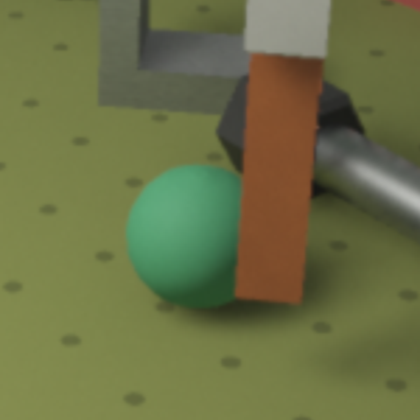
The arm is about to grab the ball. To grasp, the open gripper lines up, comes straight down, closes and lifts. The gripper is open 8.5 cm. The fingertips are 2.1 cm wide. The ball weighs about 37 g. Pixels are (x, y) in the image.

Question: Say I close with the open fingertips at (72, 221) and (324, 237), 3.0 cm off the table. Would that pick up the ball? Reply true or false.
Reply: true
